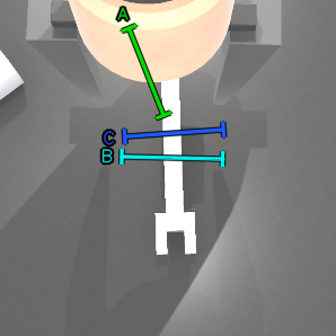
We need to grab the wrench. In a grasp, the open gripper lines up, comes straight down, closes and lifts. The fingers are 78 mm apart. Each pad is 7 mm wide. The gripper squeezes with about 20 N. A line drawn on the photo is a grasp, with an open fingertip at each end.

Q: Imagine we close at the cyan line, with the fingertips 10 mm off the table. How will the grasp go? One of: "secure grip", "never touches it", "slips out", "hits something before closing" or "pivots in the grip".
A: never touches it
